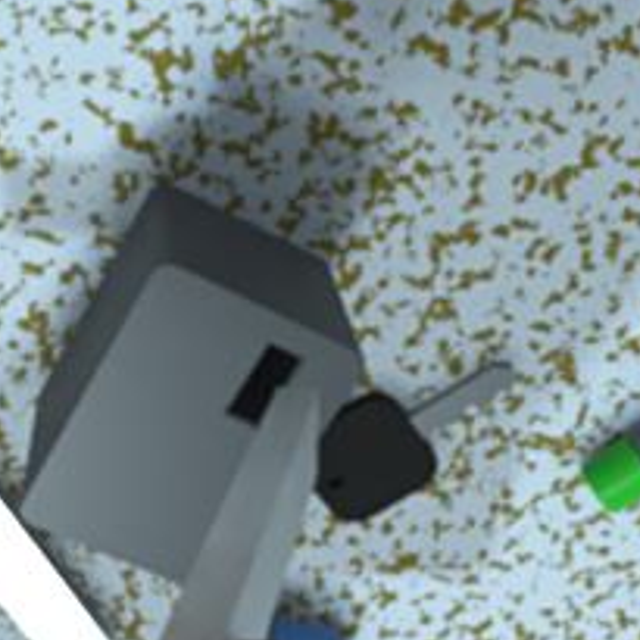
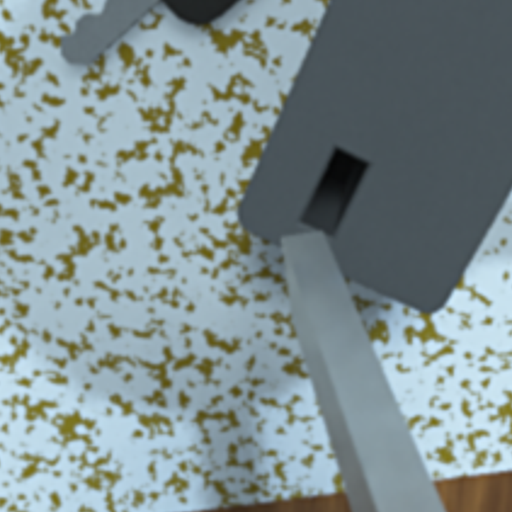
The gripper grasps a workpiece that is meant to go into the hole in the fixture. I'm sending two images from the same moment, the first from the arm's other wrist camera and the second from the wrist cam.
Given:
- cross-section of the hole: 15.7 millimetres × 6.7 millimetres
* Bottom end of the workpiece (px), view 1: [297, 432]
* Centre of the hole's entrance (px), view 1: [264, 386]
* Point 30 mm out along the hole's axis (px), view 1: [282, 480]
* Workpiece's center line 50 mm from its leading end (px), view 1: [233, 598]
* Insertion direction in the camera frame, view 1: [-0.03, -0.46, 0.89]
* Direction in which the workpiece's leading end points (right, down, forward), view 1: [0.25, -0.33, 0.91]
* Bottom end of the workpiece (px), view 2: [306, 276]
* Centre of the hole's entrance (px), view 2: [333, 194]
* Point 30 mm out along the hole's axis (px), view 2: [317, 253]
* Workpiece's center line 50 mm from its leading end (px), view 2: [385, 489]
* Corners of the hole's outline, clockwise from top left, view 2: [335, 148], [369, 165], [332, 238], [299, 223]
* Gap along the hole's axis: 25.1 mm
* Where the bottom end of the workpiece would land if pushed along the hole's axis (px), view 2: [321, 224]
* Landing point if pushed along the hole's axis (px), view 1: [280, 358]
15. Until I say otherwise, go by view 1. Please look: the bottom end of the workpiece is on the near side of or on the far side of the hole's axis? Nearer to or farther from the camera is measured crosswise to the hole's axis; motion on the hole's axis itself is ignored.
Near side
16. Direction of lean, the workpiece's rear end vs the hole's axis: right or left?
Left
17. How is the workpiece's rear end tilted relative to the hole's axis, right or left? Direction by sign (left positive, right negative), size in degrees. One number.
+13.9
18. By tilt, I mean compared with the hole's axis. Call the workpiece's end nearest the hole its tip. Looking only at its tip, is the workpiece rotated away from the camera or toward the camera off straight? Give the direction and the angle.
Away from the camera, 11.4°
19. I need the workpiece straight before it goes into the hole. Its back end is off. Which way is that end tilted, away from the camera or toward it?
Toward the camera.
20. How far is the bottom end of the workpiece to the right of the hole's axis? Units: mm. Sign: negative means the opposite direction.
+3.8
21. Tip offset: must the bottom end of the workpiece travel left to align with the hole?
Yes
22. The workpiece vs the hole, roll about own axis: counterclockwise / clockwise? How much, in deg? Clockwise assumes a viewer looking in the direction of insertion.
Counterclockwise, 29.6°
